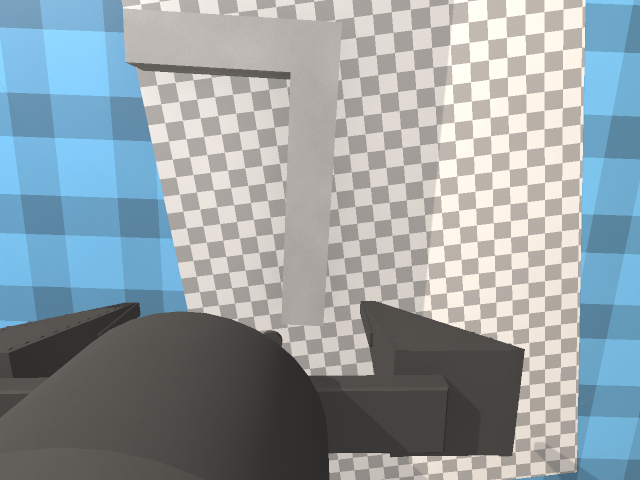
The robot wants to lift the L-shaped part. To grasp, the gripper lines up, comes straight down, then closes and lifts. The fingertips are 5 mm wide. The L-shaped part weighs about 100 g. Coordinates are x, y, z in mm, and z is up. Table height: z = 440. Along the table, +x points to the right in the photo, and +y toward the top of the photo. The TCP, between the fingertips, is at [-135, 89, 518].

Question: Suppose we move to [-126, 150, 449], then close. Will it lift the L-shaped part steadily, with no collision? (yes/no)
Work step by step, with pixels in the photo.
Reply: Open fingertips: [204, 155] and [365, 154]
Their height above the table: 9 mm
Way in: clear.
The fingers overlap it by 10 mm from their tips.
Width at the pads: 23 mm
Once gripped, the pads press on it about 5° from head-on.
Weight: about 100 g
Center of mass: [278, 139], 18 mm horizontally from the middle of where it's gripped
The pads can hold that.
Answer: yes

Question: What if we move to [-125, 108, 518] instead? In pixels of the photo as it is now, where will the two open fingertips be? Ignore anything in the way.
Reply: [163, 264] and [388, 262]

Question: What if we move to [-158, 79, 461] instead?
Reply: [147, 286] and [307, 285]

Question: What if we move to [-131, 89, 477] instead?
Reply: [186, 276] and [360, 275]
